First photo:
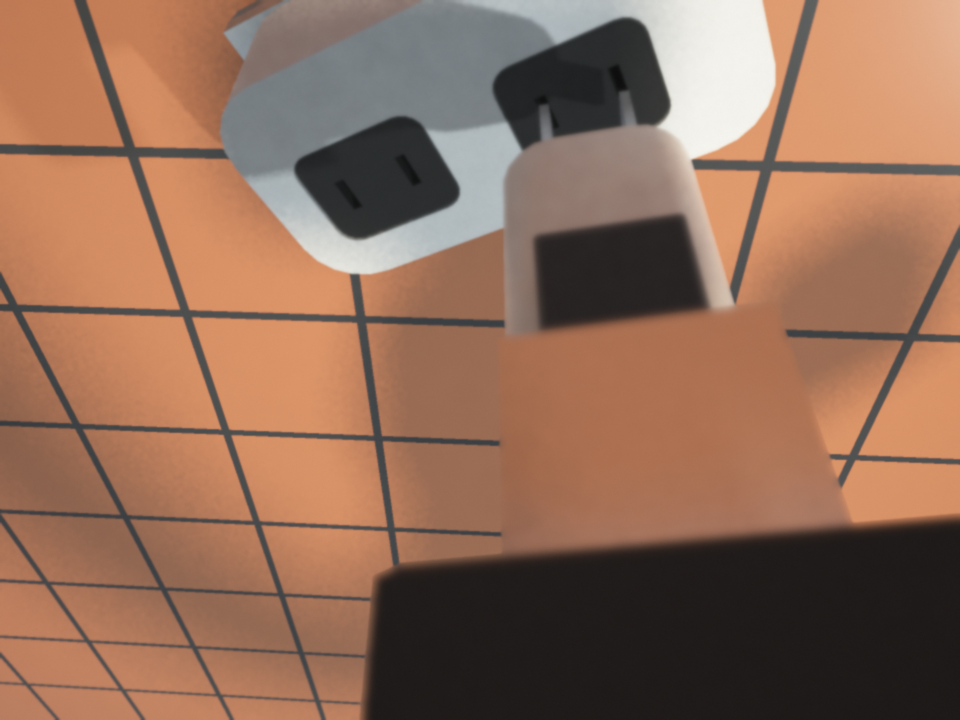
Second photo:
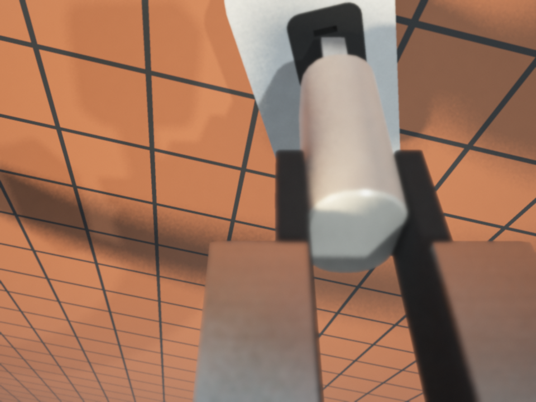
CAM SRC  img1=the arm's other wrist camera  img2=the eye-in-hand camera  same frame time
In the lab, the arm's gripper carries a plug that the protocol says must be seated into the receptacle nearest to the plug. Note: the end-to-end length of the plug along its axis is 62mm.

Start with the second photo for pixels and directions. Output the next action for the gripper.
Twist the plug 14° anticlockwise, as seen from its back end. Then slide it straight in.
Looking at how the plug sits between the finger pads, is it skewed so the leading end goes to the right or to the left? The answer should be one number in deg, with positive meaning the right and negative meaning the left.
1
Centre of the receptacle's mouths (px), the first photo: (582, 98)
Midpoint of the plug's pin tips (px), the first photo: (585, 114)
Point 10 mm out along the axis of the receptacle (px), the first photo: (587, 132)
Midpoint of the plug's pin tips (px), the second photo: (329, 59)
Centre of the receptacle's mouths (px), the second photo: (328, 50)
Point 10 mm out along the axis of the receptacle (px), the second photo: (331, 70)
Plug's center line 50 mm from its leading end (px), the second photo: (346, 190)
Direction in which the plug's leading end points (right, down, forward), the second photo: [0.02, -0.76, 0.65]
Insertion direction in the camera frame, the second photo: [0.01, -0.76, 0.65]
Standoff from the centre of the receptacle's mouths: 4.8 mm
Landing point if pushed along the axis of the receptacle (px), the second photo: (328, 50)
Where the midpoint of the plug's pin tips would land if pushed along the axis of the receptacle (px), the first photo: (582, 98)
